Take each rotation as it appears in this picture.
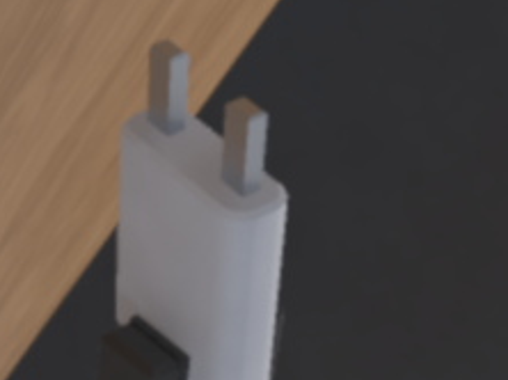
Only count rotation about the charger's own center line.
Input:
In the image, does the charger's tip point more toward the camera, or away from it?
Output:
toward

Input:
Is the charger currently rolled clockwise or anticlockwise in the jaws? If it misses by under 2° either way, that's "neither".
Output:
clockwise
